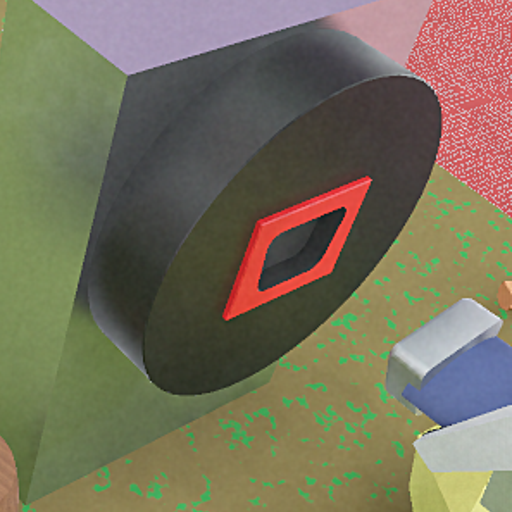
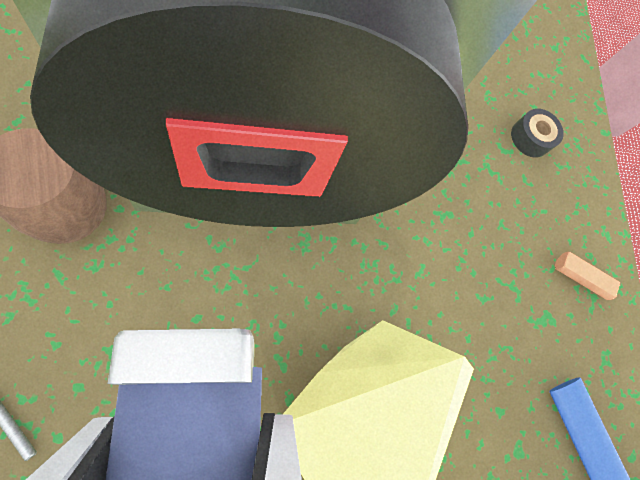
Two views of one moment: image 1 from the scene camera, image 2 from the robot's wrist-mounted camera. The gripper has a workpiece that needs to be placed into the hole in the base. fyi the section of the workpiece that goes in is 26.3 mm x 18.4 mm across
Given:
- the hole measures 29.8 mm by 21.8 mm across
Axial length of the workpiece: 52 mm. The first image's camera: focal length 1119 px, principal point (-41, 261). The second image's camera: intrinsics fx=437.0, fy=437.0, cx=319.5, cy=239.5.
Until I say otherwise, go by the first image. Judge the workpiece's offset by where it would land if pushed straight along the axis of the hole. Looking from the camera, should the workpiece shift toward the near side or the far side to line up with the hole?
Far side
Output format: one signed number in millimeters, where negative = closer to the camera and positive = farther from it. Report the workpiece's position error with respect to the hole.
-15.8
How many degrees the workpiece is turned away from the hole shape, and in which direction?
12° counterclockwise
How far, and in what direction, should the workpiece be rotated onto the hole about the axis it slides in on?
12 degrees clockwise
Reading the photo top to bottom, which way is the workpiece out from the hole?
Toward the top
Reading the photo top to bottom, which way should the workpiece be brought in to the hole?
Toward the bottom
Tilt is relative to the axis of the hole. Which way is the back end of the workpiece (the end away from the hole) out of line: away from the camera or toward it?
Toward it
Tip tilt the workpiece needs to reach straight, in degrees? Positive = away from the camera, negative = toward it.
-2°
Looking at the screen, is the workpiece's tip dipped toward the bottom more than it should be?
Yes
